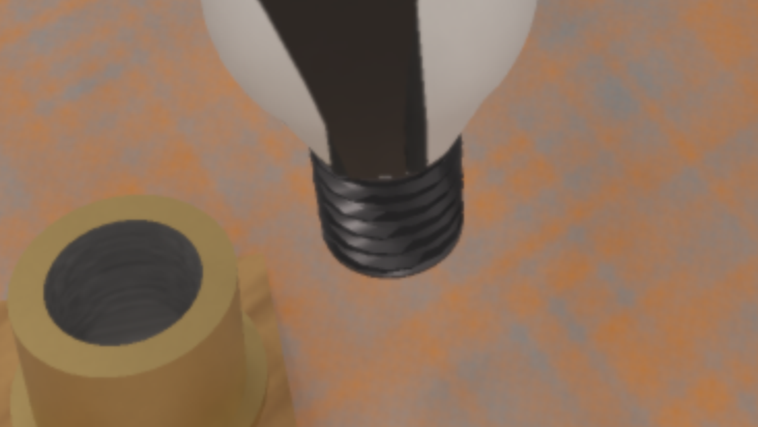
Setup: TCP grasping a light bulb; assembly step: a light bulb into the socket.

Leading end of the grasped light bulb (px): (393, 224)
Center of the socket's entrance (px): (123, 280)
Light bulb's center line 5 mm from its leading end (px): (389, 188)
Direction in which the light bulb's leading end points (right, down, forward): [0.05, 0.81, 0.58]
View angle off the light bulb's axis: 41°
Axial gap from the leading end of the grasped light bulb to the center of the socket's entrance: 2.0 mm
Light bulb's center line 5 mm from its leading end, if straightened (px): (393, 187)
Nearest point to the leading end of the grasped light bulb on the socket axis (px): (121, 266)
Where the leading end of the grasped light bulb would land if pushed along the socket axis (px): (393, 238)
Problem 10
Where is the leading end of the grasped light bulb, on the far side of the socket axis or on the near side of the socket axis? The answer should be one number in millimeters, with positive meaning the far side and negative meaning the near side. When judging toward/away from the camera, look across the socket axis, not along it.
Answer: 1.3
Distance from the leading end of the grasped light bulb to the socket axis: 25.4 mm
